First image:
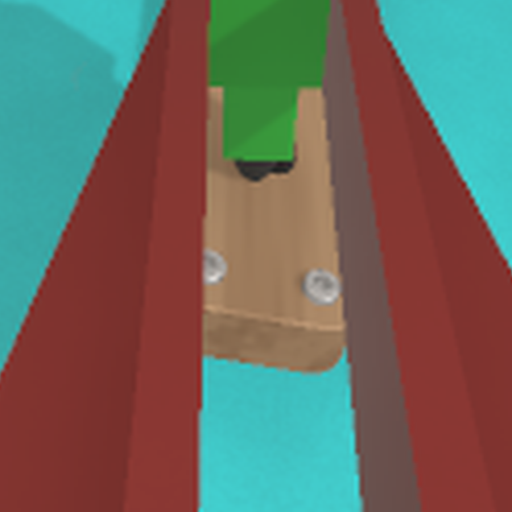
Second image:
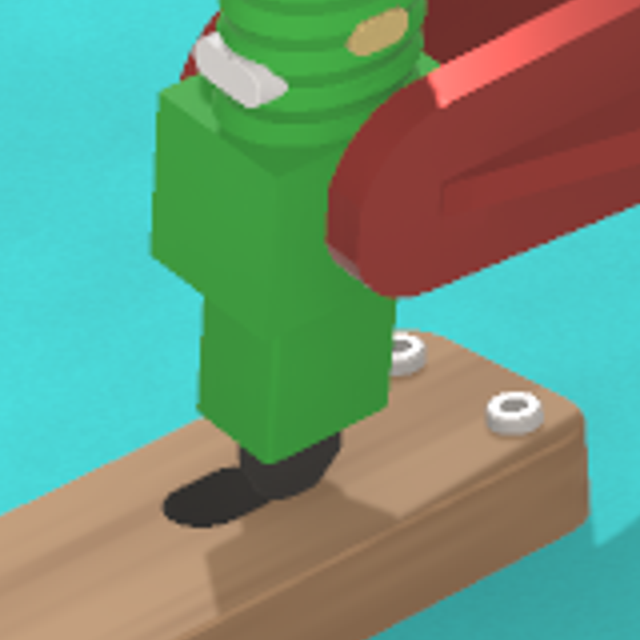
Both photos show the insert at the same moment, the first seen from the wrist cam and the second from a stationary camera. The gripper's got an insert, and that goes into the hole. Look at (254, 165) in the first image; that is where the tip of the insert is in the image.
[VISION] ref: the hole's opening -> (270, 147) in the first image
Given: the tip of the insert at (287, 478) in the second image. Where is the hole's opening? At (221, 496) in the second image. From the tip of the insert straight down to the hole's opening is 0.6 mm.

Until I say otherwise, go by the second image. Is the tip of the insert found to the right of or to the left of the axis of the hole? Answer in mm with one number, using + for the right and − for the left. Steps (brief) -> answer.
Bottom at (287, 478), hole at (221, 496)
Gap along the axis ≈ 0.6 mm
Pushed straight in, it lands at (287, 485)
Its miss has a component of 66.9 px to the right
Scale that way ≈ 12.63 px/mm
Offset = 66.9 / 12.63 = 5.3 mm
Answer: 5.3

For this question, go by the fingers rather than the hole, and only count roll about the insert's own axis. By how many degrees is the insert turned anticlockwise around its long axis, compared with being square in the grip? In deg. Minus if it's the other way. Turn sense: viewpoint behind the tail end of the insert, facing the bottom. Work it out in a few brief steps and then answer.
Across its bottom, its midline runs from (258, 493) to (315, 464)
Square in the fingers, that would run from (258, 493) to (315, 464)
So it's rolled about 0°
Answer: 0

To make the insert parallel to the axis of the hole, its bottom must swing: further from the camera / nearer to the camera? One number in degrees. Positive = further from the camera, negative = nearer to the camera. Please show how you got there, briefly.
If it were straight, the insert would be seen about 60° from end-on
It's seen about 51° from end-on
Its tail end leans 60 - 51 = 9° nearer to the camera, so its bottom points further from the camera
Answer: -9
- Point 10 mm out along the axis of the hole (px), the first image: (290, 93)
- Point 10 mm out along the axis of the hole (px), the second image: (209, 386)
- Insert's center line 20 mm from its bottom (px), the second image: (302, 274)
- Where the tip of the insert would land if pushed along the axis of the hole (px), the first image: (252, 168)
